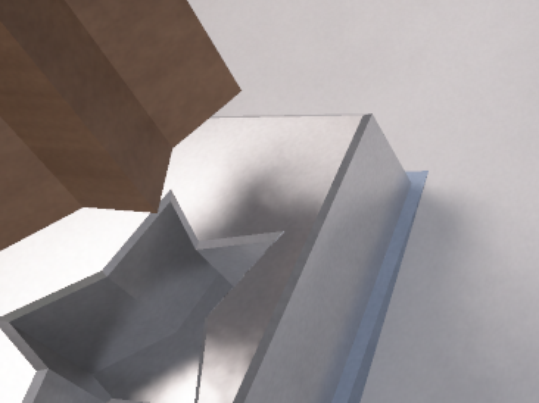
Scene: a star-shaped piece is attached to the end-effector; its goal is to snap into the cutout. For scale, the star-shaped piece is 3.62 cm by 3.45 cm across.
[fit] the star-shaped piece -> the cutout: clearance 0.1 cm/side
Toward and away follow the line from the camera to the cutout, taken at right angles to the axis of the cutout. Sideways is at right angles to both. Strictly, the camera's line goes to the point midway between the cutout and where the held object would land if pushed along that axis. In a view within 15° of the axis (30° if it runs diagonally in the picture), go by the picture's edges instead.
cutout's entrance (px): (132, 316)
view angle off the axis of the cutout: 40°
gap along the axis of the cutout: 22.1 mm
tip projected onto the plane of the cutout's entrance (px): (176, 217)
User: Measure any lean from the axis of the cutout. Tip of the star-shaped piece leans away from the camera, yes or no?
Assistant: No
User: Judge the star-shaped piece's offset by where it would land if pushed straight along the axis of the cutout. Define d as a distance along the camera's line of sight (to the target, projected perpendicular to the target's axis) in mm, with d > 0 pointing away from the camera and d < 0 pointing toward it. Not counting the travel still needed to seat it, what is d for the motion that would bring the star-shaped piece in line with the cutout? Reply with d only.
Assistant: -10.2
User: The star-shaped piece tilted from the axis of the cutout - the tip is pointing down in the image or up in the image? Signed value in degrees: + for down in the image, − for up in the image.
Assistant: 4
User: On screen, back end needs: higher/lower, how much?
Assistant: Lower, 4°
